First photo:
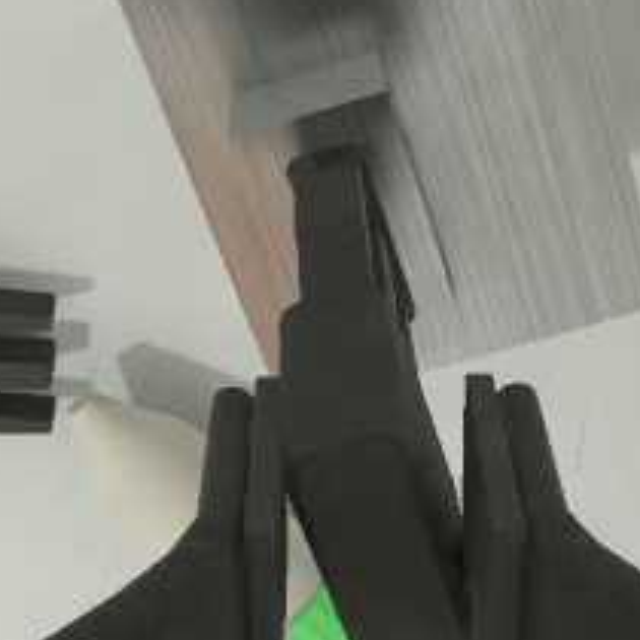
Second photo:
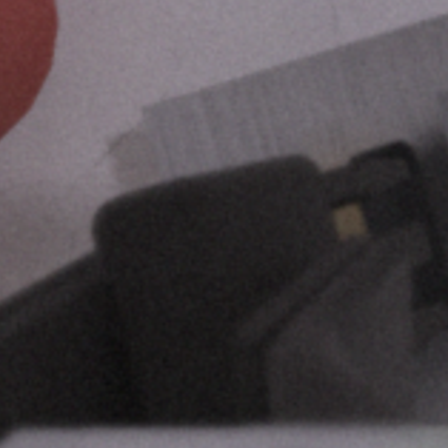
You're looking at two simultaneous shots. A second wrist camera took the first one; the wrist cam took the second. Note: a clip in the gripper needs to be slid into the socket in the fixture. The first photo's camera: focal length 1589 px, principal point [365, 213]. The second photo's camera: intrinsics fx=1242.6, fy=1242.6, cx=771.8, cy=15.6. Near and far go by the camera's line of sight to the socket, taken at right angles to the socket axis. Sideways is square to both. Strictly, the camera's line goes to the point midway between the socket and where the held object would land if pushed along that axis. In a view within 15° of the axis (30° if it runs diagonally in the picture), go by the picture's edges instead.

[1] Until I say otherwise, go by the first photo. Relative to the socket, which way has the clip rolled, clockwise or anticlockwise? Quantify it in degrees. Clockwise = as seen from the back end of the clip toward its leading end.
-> 0°

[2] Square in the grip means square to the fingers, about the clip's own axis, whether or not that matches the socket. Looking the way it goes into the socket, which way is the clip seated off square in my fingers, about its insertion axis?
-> Counterclockwise

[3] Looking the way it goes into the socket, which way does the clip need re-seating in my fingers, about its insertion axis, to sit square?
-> Clockwise

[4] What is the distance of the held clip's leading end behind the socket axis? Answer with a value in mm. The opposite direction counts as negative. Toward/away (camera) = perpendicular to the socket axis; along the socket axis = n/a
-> -0.4

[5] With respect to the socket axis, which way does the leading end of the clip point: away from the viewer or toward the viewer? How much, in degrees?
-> 0°

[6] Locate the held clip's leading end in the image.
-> [352, 249]

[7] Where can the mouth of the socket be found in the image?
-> [353, 243]

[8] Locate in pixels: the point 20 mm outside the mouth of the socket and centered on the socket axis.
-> [366, 361]

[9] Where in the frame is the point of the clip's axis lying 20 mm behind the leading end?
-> [365, 369]

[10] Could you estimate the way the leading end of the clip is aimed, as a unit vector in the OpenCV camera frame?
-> [-0.06, -0.48, 0.87]

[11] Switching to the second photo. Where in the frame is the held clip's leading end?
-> [401, 247]

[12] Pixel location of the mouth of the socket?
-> [404, 240]

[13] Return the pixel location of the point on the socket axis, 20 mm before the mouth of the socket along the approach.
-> [334, 276]

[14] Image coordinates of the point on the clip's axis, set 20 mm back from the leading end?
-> [329, 283]

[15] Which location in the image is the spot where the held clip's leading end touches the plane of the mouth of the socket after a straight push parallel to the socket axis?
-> [406, 244]

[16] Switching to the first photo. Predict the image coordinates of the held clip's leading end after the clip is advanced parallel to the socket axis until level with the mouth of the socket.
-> [351, 240]

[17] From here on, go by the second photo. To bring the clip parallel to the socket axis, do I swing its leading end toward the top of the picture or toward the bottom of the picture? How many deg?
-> 0°
